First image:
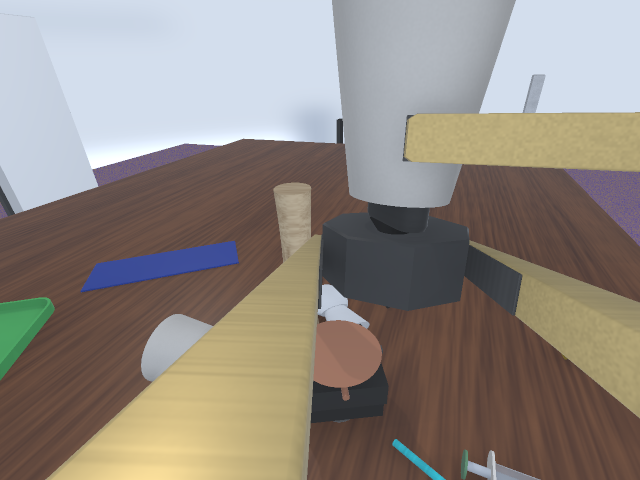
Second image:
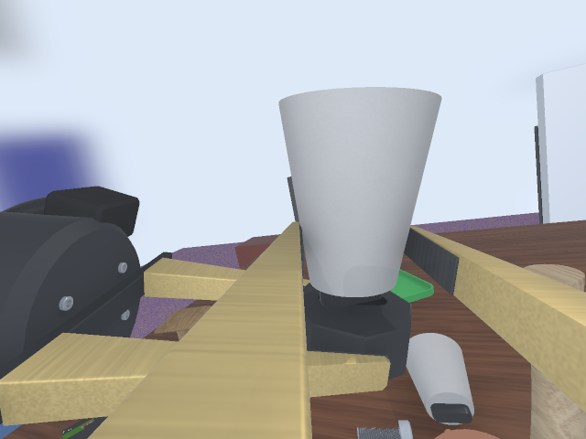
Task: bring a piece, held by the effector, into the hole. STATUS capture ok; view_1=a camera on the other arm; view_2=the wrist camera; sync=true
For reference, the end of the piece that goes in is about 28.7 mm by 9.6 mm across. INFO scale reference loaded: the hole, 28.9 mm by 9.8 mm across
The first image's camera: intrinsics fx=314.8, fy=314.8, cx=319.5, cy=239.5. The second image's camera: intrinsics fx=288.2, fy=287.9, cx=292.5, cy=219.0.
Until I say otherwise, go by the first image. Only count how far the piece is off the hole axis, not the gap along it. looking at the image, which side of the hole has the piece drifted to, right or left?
right
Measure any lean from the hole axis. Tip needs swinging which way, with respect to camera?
Toward the camera.
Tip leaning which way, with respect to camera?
Away from the camera.
